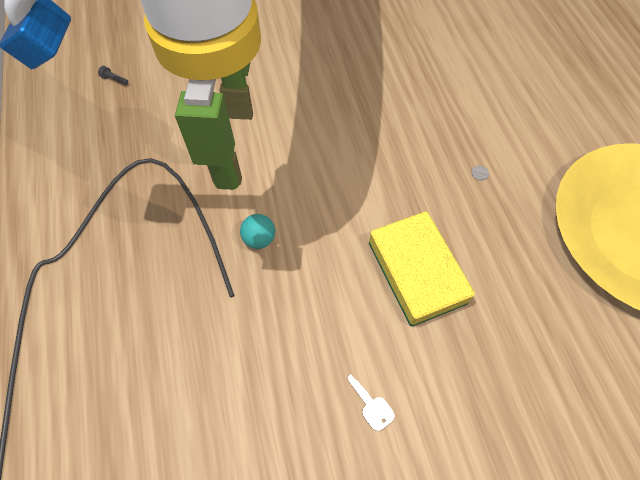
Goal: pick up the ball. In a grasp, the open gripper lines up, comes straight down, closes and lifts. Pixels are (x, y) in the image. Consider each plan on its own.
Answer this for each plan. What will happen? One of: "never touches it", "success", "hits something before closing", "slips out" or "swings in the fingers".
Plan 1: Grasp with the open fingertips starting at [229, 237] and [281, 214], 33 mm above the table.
slips out
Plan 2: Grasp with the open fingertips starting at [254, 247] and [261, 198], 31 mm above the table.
slips out
